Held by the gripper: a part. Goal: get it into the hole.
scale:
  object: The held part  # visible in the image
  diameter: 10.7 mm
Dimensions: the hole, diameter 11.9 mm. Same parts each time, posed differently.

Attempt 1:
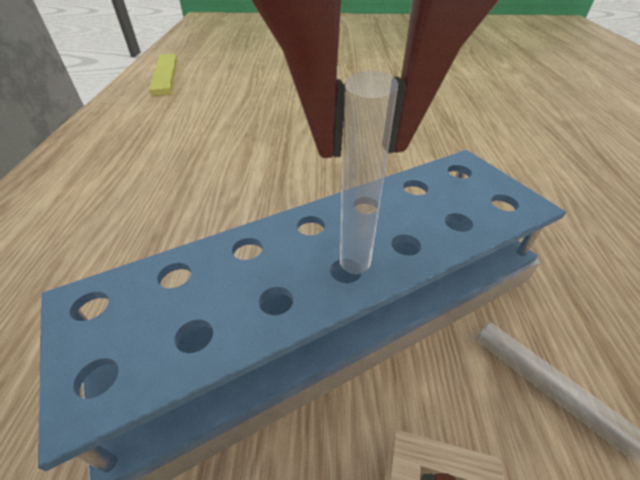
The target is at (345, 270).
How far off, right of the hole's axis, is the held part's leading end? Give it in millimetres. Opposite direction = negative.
3.0
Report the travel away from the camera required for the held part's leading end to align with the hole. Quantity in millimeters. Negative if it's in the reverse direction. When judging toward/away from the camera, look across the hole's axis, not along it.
2.9
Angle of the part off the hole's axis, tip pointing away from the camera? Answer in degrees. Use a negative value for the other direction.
7

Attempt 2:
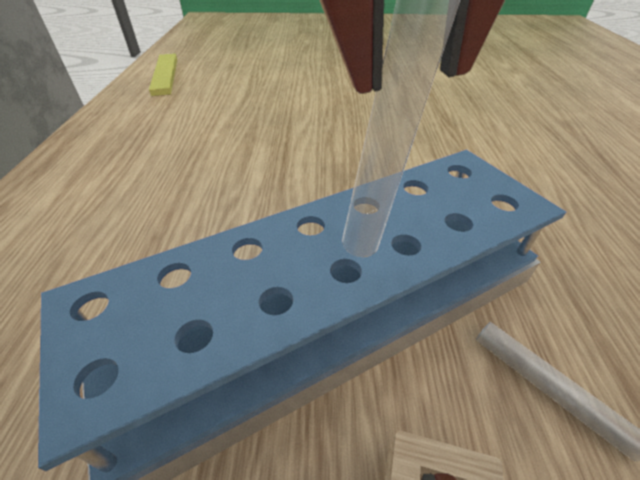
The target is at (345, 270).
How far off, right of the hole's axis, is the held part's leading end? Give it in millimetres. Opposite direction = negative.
3.6
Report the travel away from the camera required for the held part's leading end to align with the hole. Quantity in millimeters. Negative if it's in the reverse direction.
11.7
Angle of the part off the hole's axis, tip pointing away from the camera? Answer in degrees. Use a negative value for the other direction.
-2

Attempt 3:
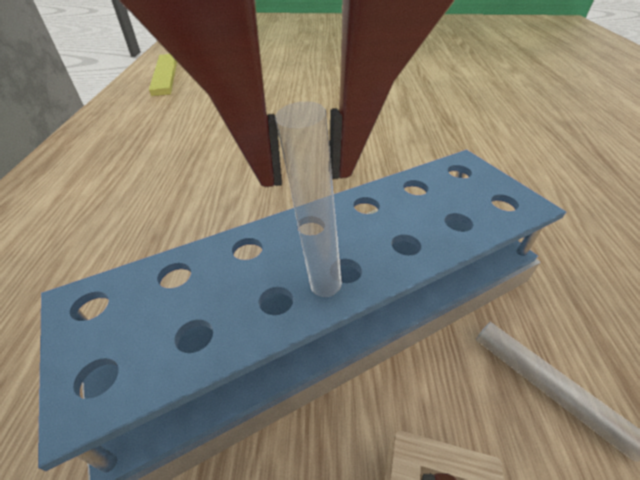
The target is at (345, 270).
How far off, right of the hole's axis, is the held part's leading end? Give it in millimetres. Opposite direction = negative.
-6.8
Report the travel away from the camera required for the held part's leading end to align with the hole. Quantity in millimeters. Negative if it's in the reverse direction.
9.7
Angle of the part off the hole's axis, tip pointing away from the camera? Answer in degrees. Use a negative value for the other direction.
5

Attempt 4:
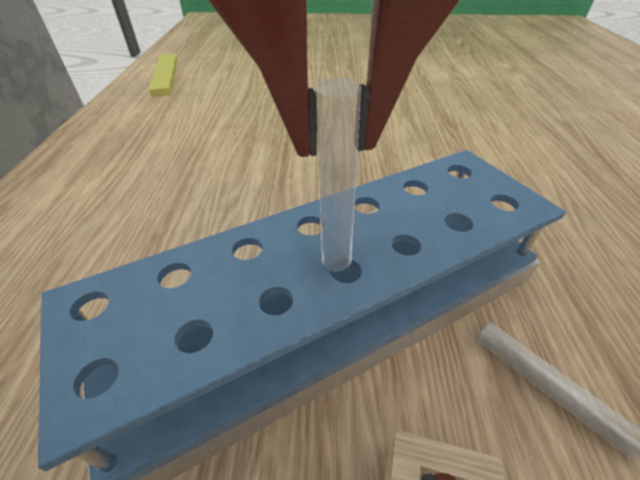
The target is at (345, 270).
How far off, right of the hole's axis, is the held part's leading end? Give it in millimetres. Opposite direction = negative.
-3.7
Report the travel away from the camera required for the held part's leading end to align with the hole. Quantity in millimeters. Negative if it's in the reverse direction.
-1.7
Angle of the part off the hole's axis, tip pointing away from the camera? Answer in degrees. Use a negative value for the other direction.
2

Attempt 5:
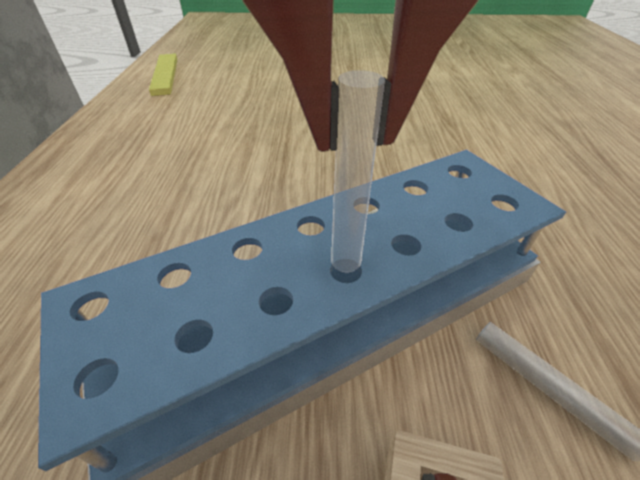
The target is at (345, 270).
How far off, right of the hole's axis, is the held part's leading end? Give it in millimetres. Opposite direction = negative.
-0.2
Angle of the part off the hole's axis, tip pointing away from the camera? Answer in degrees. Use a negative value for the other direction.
0

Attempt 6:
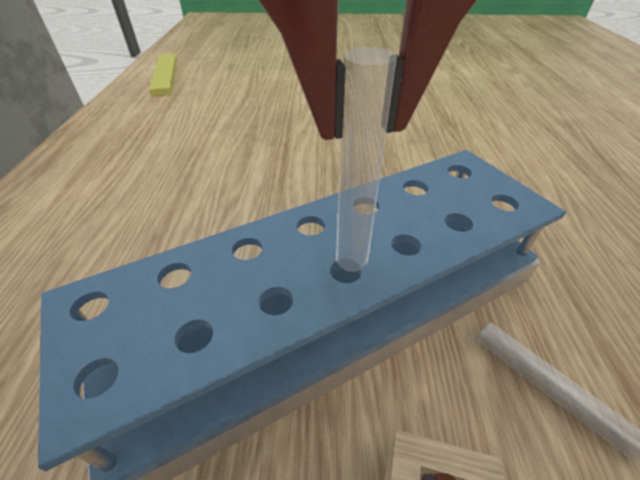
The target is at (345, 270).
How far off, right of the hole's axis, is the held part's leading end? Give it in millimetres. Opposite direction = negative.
1.7
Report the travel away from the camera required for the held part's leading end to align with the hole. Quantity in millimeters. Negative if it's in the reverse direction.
5.1
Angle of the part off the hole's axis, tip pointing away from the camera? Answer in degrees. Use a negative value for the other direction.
1

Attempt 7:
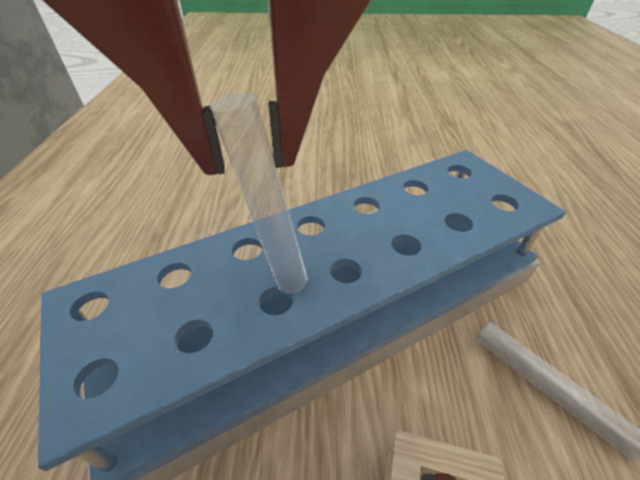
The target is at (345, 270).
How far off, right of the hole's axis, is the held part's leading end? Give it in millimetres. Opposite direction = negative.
-19.1
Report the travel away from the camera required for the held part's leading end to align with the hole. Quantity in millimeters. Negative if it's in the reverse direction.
7.7
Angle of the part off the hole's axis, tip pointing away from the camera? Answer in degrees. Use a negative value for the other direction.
-2

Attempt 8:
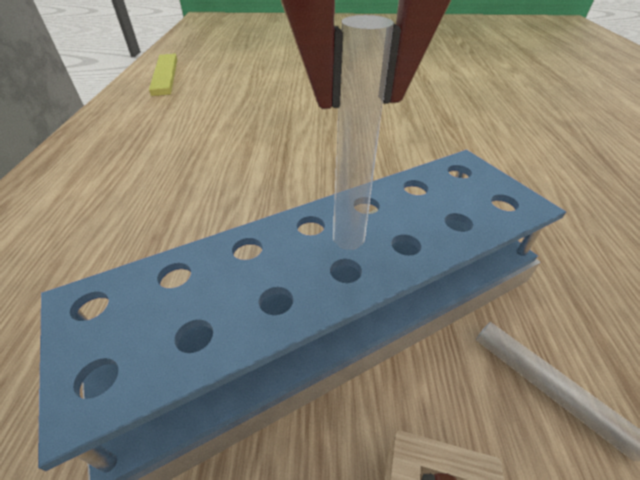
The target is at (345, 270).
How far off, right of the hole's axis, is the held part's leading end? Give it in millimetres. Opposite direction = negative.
0.0
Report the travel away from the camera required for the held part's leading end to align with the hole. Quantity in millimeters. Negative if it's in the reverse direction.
0.0
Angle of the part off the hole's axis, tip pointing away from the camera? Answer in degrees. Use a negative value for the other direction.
0
